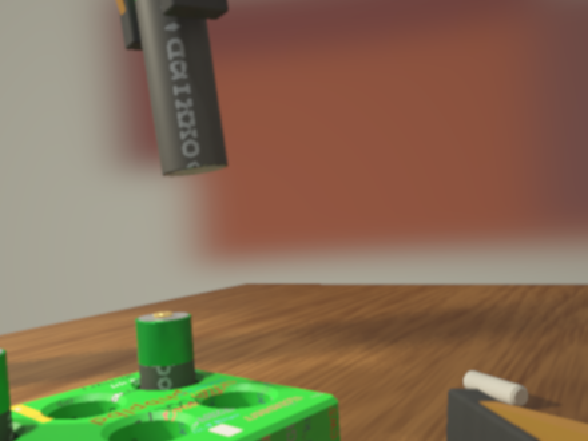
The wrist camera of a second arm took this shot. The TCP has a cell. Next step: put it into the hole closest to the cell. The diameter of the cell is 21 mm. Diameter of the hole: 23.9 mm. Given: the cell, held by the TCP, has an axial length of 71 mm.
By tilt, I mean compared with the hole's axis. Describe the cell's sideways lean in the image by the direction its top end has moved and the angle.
Left, 5°
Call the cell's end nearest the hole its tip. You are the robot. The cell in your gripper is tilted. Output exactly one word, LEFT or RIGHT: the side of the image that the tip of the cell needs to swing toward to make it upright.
LEFT
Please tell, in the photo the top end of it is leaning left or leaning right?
left
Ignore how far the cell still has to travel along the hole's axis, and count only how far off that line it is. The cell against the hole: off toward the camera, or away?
toward the camera
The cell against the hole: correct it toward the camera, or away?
away
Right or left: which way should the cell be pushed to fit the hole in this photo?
It should be pushed to the right.
